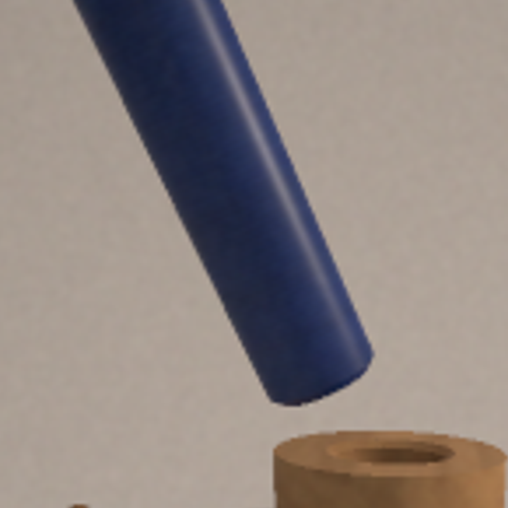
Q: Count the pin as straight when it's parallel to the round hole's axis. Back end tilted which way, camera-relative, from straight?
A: Toward the camera.
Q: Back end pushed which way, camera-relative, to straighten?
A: Away from the camera.
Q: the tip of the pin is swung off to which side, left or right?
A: right
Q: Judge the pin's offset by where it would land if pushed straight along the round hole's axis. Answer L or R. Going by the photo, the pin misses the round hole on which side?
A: L
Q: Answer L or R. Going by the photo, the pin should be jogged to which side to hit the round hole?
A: R
